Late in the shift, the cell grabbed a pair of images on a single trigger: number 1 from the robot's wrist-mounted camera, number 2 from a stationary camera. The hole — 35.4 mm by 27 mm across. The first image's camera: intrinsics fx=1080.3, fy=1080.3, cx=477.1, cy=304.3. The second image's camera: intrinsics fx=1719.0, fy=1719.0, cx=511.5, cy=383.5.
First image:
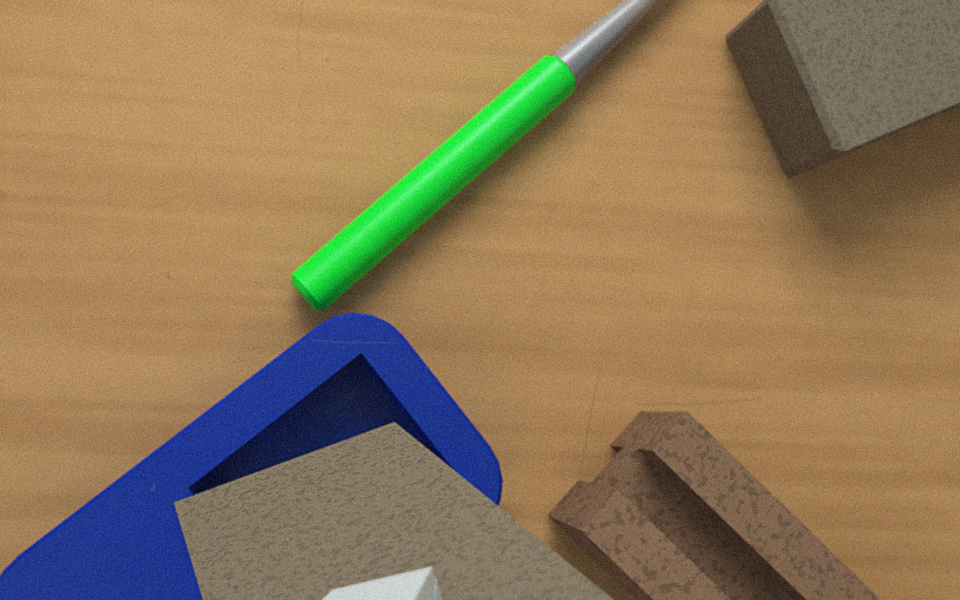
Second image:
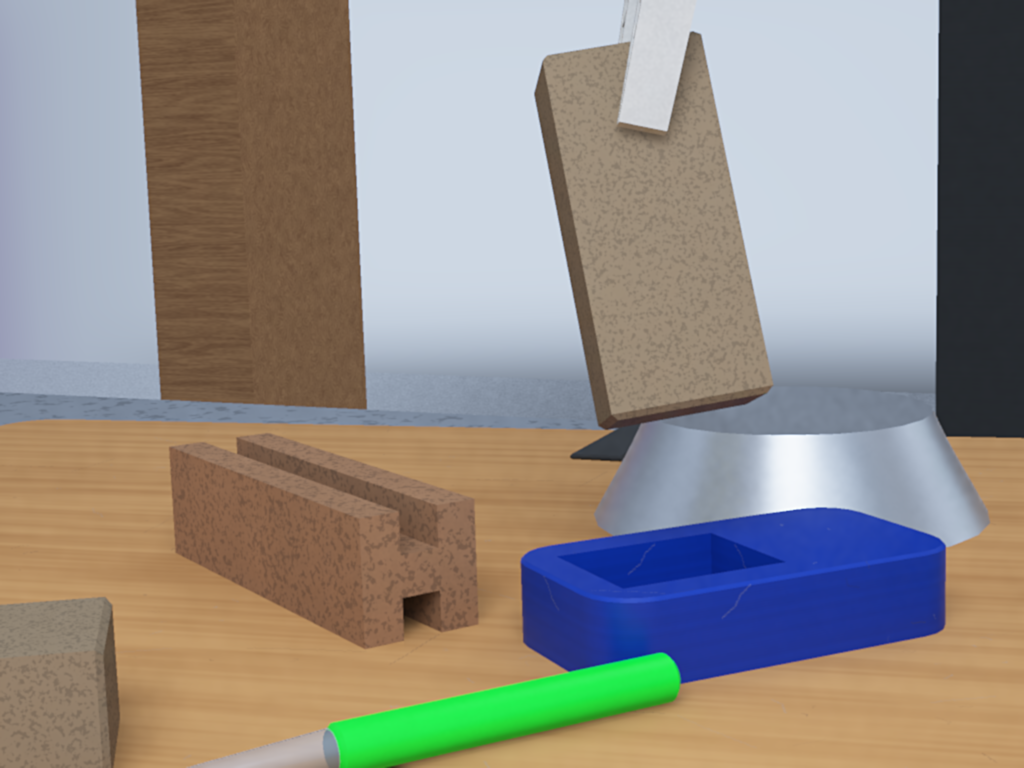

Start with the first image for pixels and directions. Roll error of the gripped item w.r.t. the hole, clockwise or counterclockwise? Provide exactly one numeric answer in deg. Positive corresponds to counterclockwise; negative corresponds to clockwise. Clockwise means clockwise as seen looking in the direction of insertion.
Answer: -20
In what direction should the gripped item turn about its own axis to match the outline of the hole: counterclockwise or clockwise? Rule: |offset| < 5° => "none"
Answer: counterclockwise
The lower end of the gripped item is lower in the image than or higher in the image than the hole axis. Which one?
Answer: lower
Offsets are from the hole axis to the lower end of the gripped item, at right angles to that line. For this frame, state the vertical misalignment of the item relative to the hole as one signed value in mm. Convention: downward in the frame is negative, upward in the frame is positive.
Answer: -5.0 mm
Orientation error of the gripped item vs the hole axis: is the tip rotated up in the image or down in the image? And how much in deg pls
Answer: up, 12°
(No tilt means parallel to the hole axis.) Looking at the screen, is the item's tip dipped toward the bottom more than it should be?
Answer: No
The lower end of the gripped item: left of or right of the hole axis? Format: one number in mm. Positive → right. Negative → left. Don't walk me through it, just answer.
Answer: -2.6
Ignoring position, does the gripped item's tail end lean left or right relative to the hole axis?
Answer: right
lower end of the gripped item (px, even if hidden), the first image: (309, 533)
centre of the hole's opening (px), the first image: (327, 483)
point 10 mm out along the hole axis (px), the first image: (327, 487)
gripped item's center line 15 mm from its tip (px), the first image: (334, 571)
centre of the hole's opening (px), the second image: (669, 559)
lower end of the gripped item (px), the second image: (684, 412)
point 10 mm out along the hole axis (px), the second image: (668, 508)
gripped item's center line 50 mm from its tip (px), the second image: (634, 162)
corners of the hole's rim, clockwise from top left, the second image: (556, 556), (710, 532), (786, 562), (623, 588)
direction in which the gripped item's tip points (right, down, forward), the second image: [0.18, 0.98, -0.10]
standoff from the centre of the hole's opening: 28.0 mm
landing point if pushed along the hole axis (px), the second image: (686, 553)
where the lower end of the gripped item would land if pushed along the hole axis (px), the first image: (310, 514)
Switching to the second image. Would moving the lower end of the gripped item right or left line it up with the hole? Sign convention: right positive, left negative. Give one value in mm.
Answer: -3.3
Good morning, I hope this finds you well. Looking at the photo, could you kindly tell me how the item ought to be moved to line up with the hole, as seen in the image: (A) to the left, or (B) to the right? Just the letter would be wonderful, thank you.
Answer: A
